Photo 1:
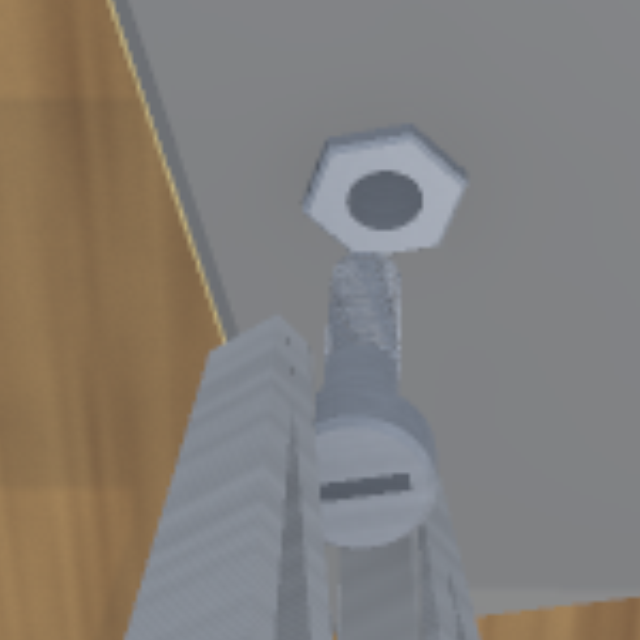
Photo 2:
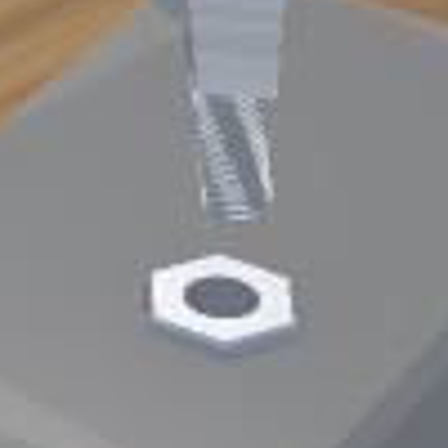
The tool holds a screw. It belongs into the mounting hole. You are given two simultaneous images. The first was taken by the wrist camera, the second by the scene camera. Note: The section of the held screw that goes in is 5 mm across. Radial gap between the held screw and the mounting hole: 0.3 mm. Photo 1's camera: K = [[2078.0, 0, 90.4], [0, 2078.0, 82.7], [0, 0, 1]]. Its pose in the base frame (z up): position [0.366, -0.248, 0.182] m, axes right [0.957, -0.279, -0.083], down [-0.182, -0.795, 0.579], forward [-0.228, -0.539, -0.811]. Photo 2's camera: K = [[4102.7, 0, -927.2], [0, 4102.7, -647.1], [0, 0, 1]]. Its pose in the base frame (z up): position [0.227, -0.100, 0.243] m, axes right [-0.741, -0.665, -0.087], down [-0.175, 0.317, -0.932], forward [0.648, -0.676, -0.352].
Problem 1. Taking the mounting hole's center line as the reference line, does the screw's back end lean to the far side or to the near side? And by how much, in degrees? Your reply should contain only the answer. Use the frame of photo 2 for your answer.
11° to the near side

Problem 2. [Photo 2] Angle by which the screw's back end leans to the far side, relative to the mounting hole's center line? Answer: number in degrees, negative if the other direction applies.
-11

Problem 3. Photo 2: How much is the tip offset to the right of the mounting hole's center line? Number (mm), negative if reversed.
1.1

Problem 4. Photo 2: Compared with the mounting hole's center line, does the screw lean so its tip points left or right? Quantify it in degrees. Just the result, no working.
5° right

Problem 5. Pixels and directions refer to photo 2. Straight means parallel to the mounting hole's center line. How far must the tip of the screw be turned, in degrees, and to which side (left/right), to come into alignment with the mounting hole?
5 degrees, left

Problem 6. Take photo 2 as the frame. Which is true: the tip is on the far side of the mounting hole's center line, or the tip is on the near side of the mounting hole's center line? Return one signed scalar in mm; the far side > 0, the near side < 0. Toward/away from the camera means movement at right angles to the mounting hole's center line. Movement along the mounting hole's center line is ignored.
-1.1

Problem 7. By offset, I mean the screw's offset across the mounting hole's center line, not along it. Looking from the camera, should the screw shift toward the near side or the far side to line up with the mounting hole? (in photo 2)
Far side
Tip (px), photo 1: x=366, y=280
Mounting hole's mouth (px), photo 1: x=384, y=201
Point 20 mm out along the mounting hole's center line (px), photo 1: x=394, y=390
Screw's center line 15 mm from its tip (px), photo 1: x=360, y=395
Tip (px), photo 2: x=237, y=202
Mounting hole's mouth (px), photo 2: x=221, y=297
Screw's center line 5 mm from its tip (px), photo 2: x=232, y=151
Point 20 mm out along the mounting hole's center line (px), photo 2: x=224, y=65
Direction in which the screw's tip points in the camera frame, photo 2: [0.22, 0.84, 0.49]
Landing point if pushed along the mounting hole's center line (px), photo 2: x=236, y=307
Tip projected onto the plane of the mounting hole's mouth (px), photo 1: x=363, y=198

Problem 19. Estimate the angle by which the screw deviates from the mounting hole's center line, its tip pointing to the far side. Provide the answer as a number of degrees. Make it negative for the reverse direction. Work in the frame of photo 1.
12
